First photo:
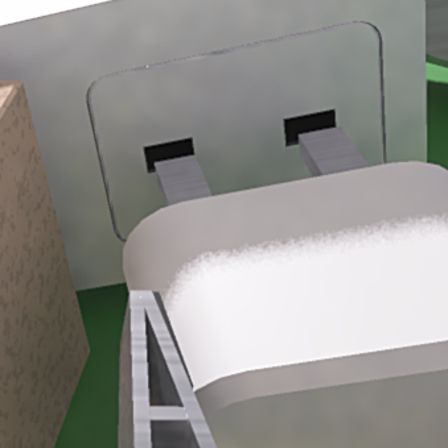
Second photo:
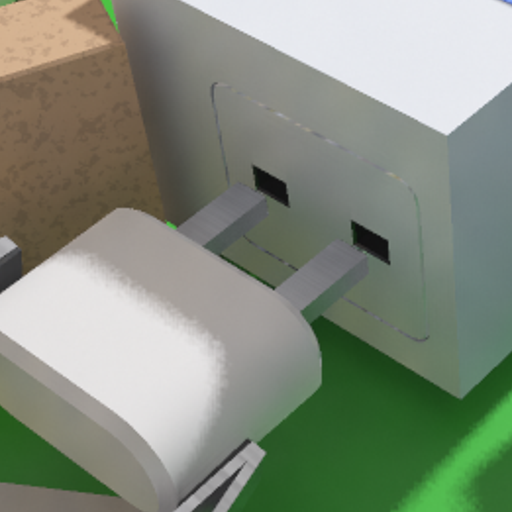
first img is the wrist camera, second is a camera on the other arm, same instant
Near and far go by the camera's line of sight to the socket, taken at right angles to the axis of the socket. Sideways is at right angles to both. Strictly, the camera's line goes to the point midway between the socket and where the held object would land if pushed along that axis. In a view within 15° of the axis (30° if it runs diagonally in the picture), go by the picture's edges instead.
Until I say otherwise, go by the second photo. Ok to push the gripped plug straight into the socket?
Yes. It's lined up and straight, so push it straight in.
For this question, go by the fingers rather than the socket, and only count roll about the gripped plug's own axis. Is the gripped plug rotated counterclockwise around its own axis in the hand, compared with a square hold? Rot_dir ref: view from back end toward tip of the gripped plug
yes
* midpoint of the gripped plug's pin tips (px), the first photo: [246, 153]
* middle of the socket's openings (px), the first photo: [238, 141]
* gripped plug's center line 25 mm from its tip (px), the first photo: [301, 261]
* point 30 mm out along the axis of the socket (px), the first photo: [304, 270]
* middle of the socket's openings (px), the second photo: [319, 213]
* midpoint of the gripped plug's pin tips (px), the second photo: [304, 224]
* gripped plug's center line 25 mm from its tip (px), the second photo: [192, 314]
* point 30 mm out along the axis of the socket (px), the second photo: [186, 321]
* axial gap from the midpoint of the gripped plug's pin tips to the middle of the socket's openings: 0.4 cm
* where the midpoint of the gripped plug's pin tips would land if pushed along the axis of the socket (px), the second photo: [319, 212]
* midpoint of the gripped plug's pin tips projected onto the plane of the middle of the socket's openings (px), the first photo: [239, 140]
